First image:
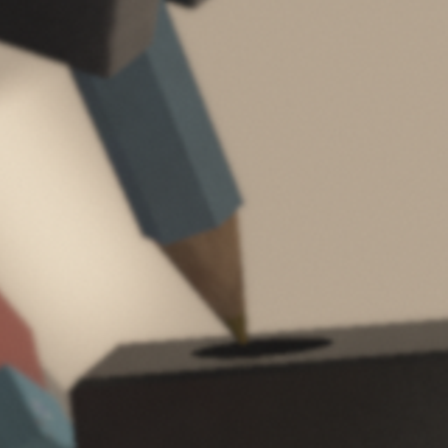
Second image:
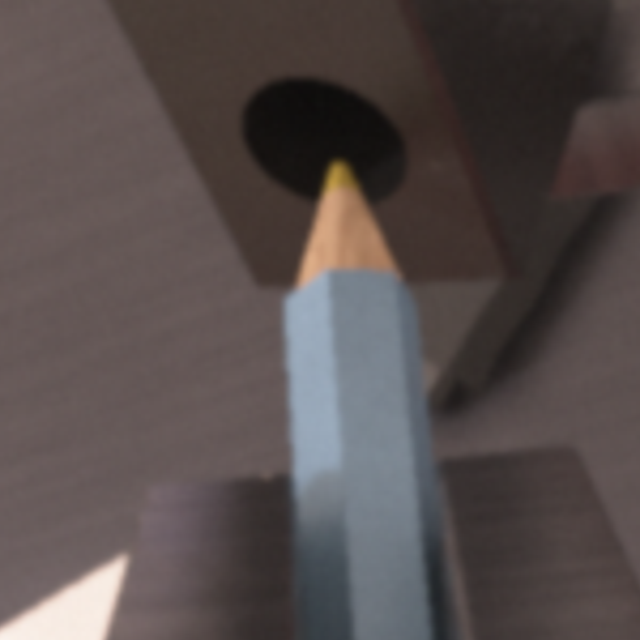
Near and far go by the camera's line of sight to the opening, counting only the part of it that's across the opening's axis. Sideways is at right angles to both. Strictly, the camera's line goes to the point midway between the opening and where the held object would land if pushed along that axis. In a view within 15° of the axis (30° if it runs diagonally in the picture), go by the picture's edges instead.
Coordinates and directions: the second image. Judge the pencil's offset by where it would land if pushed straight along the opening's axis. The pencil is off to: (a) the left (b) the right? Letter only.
b

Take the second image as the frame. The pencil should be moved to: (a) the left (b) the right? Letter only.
a

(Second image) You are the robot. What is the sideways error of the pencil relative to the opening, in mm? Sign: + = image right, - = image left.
+1.5 mm

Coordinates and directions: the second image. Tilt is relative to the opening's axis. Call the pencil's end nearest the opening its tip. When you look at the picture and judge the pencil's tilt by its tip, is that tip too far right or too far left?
The tip is too far left.

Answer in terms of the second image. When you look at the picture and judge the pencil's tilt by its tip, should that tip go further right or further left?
The tip should go further right.

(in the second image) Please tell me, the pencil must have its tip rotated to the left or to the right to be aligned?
To the right.
